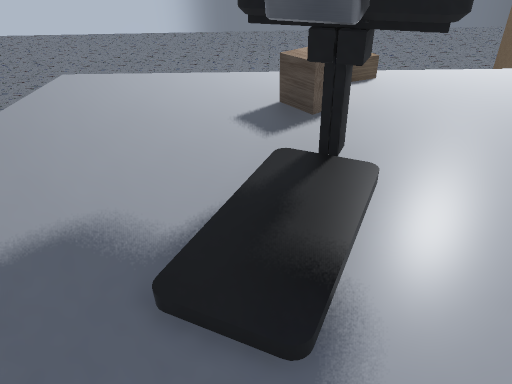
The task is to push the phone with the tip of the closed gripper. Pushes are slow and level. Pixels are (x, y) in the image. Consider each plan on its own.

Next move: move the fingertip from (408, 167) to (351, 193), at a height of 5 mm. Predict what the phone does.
It slides, and turns counterclockwise by about 10° (seen from above).

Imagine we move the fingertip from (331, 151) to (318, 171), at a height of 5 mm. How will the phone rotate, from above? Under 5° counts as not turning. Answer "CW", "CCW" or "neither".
neither

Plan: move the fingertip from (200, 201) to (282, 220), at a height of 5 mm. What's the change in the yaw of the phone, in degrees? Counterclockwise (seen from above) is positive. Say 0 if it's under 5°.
0

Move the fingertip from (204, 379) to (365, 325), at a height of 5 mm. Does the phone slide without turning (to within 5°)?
No.

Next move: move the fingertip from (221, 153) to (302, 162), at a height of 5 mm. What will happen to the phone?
It slides, and turns clockwise by about 15° (seen from above).

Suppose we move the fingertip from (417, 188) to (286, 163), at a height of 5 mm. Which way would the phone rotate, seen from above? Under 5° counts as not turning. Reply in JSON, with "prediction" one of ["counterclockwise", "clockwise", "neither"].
{"prediction": "counterclockwise"}

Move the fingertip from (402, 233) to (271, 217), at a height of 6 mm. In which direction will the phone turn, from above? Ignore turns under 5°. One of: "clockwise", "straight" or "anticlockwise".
straight

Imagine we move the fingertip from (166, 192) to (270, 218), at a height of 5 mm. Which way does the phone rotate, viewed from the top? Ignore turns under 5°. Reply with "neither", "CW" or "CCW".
neither
